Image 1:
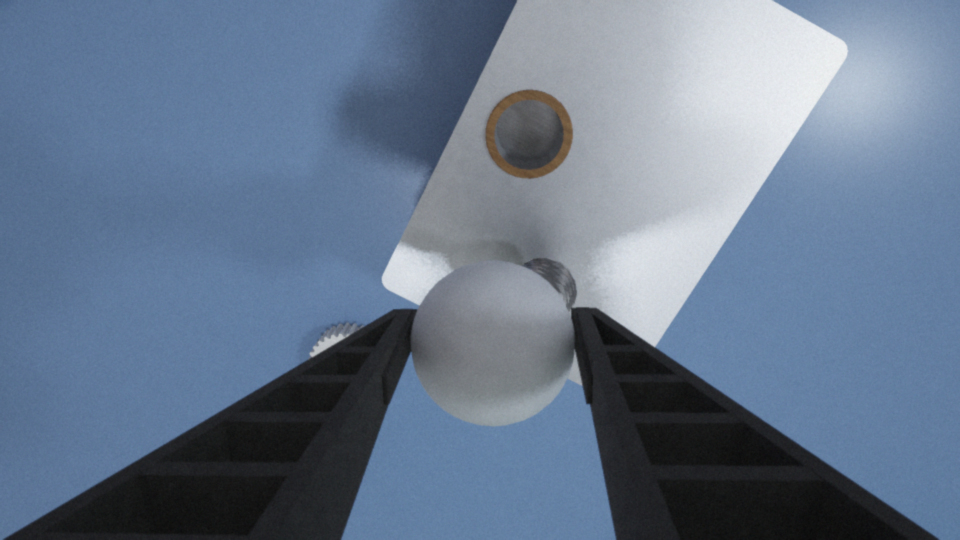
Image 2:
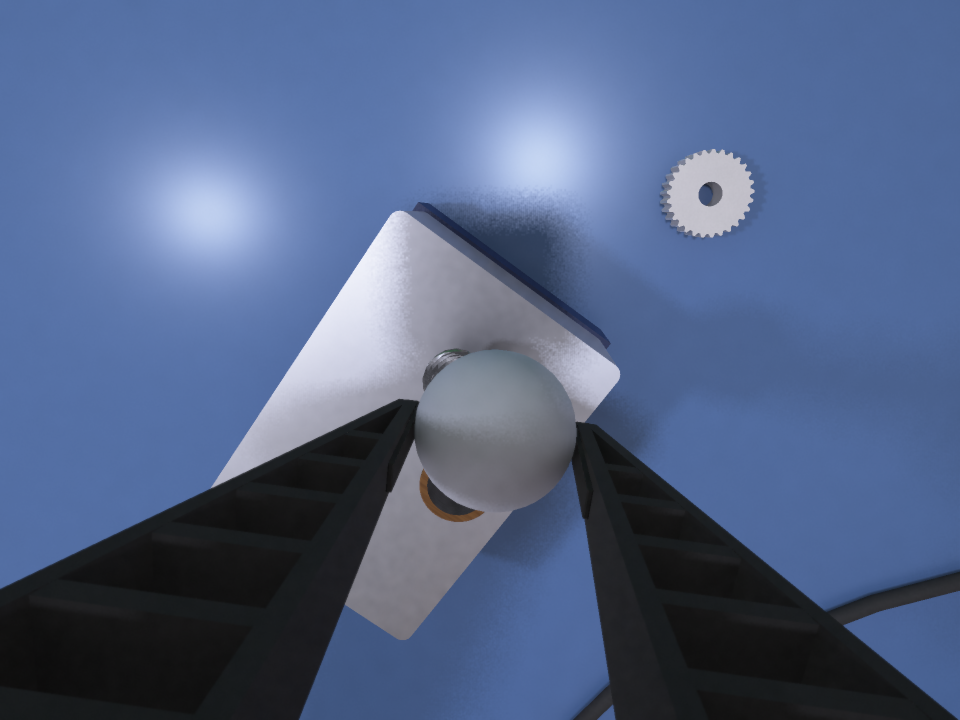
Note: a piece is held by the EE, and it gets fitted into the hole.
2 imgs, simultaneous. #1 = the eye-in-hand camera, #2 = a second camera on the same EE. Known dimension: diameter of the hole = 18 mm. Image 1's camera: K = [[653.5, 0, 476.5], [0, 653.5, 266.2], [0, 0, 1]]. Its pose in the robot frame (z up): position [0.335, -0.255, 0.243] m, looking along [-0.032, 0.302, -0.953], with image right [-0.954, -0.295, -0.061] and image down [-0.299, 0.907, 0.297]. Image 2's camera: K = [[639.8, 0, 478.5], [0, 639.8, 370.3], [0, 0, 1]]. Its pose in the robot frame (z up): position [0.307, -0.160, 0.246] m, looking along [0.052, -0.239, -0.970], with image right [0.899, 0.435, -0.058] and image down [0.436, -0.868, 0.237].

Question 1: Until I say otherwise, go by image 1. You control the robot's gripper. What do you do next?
Swing the piece's rear end 19° right, pivoting on its leading end. Shift the piece 5.1 mm left and 36.8 mm up in the image. Then push it straight in.
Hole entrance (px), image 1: (529, 135)
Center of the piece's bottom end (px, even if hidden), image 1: (546, 287)
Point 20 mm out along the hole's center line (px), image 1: (530, 144)
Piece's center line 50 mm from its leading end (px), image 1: (467, 367)
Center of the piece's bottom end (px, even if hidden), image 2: (452, 378)
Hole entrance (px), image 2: (457, 487)
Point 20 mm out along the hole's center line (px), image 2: (450, 518)
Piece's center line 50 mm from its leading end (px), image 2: (514, 454)
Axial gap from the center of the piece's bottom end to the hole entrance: 14.2 mm
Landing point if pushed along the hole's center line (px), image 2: (457, 366)
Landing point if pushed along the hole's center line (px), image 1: (544, 270)
